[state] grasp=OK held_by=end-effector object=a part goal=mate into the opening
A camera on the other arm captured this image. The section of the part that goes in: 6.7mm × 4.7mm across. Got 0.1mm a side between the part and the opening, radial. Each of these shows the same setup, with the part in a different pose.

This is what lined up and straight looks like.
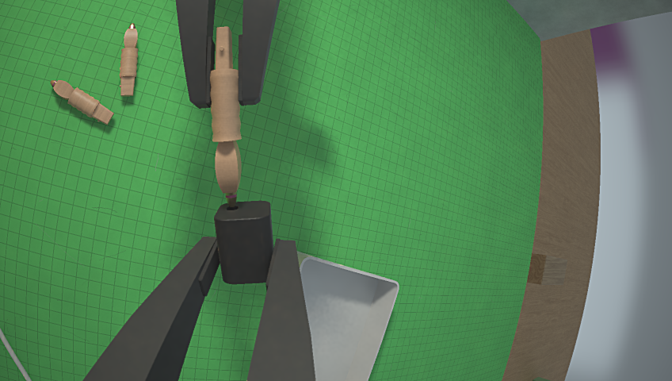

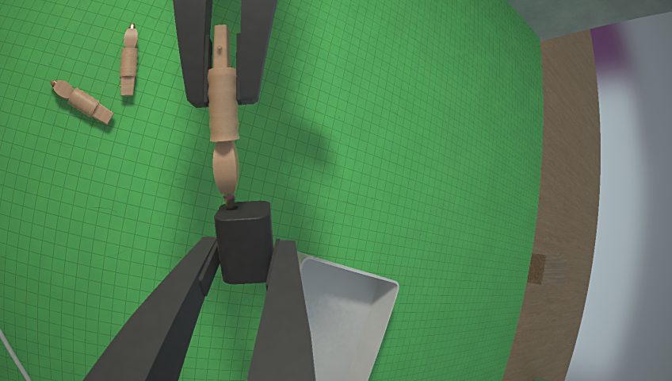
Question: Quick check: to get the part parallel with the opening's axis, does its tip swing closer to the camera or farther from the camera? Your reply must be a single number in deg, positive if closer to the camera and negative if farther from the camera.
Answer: 0
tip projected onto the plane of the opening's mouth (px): (230, 209)

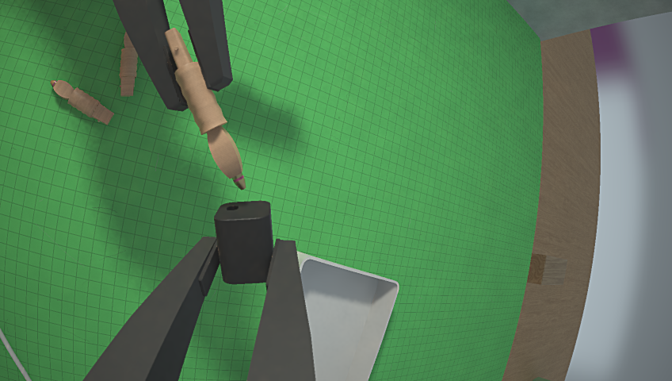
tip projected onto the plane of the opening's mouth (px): (245, 206)
